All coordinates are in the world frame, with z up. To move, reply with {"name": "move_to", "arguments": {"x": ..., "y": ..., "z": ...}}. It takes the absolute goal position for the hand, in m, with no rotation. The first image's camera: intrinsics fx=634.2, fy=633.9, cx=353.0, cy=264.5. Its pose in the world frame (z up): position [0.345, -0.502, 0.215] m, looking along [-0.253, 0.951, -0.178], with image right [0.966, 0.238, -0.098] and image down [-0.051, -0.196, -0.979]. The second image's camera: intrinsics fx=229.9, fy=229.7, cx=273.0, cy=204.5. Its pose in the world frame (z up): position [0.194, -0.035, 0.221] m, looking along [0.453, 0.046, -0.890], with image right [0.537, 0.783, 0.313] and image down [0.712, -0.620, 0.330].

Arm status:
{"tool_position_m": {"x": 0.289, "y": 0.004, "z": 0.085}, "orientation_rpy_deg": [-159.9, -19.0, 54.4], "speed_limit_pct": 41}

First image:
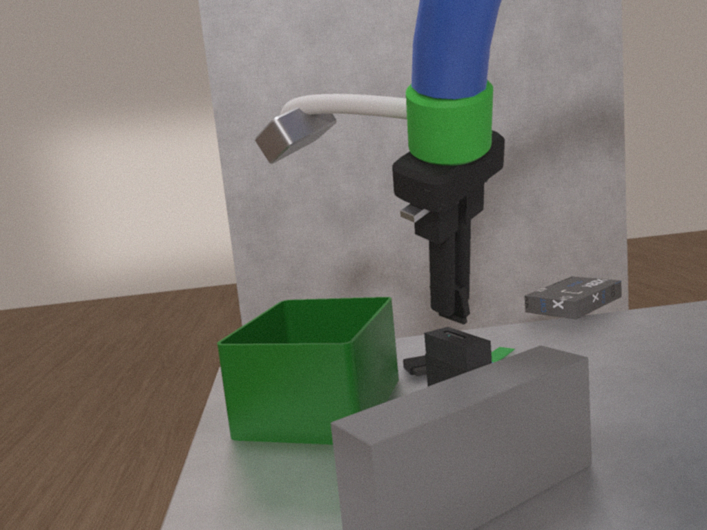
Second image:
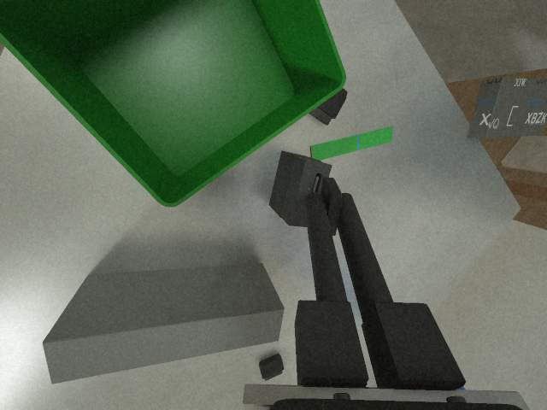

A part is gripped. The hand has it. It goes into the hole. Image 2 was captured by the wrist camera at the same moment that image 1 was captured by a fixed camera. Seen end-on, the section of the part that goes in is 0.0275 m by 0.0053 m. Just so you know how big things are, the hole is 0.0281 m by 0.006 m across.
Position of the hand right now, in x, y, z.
{"x": 0.289, "y": 0.004, "z": 0.085}
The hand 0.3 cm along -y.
{"name": "move_to", "arguments": {"x": 0.289, "y": 0.001, "z": 0.085}}
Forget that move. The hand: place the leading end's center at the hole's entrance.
{"name": "move_to", "arguments": {"x": 0.290, "y": 0.003, "z": 0.072}}
